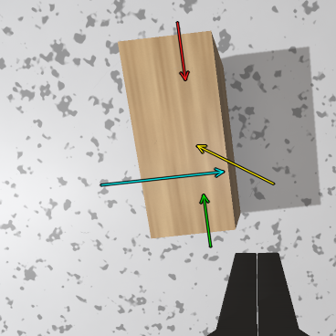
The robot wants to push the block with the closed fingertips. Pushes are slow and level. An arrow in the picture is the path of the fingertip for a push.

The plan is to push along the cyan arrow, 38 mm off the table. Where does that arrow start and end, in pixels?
From (101, 185) to (223, 171)

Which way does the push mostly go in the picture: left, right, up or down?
right

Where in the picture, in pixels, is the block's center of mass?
(190, 143)

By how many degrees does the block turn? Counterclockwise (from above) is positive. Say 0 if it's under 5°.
44
